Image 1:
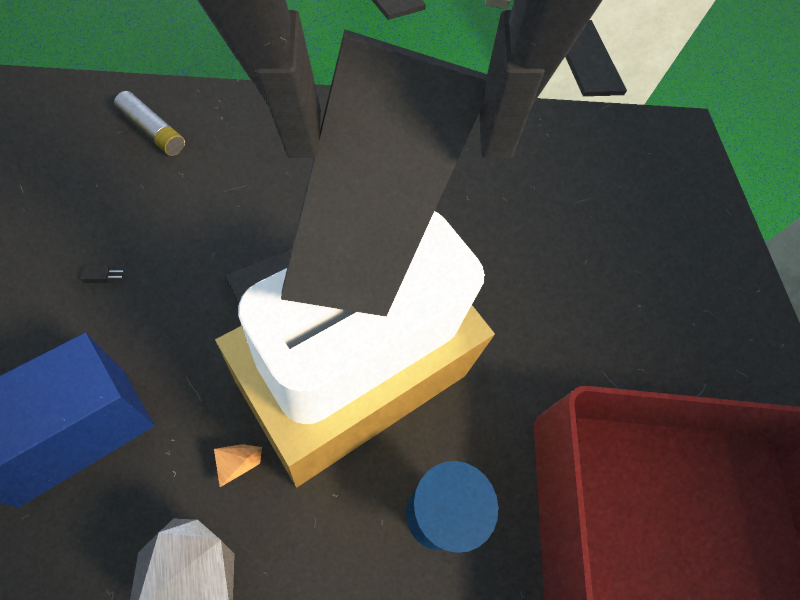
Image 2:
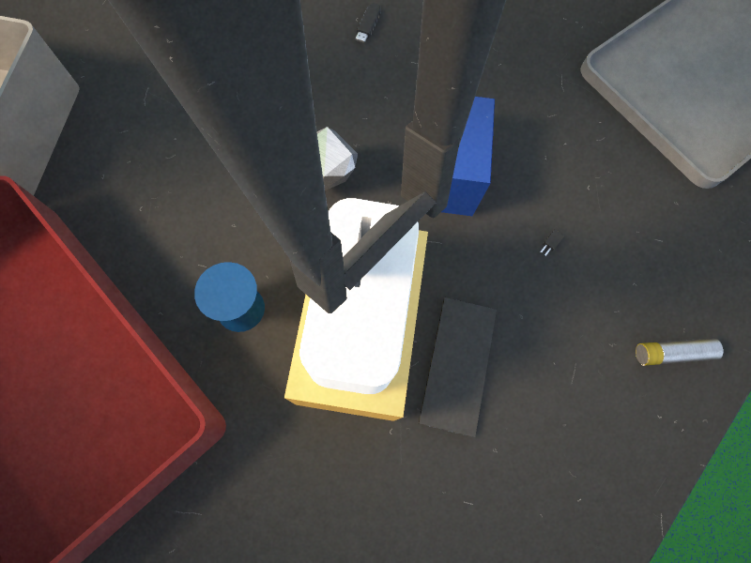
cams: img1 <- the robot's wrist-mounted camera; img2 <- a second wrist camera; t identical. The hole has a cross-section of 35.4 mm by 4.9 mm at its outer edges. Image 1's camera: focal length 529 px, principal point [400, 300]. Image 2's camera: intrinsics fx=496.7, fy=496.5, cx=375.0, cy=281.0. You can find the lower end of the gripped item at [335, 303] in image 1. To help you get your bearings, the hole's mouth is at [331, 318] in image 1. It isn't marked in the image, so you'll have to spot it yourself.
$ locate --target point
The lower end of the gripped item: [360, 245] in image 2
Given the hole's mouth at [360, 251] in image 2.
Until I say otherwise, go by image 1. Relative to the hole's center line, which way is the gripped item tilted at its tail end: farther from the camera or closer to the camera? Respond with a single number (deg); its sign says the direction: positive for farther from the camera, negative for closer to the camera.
17
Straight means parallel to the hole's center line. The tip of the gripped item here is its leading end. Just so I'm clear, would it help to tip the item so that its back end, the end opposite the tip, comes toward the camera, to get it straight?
Yes
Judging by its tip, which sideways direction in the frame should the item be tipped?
Right
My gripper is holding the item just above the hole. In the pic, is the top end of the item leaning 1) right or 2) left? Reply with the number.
1
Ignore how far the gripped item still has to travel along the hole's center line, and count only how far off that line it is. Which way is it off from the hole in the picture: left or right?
Right
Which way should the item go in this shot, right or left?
It should go left.
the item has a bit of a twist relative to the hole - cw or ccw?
cw
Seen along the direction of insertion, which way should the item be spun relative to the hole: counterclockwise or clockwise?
It should be spun counterclockwise.
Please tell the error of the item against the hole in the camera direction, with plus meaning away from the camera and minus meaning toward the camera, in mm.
+1 mm
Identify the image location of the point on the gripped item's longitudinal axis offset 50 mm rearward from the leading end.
[378, 177]
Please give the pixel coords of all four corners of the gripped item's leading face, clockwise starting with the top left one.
[281, 289], [385, 307], [386, 317], [280, 299]
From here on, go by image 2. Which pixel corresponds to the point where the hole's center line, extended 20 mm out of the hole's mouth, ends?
[361, 234]
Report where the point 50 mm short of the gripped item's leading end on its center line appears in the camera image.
[374, 243]
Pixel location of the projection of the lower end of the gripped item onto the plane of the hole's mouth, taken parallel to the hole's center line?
[360, 253]
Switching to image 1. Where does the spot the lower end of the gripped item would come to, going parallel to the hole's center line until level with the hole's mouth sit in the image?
[334, 316]
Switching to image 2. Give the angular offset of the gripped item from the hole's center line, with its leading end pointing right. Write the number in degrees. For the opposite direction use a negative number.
-5
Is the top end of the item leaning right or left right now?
Right
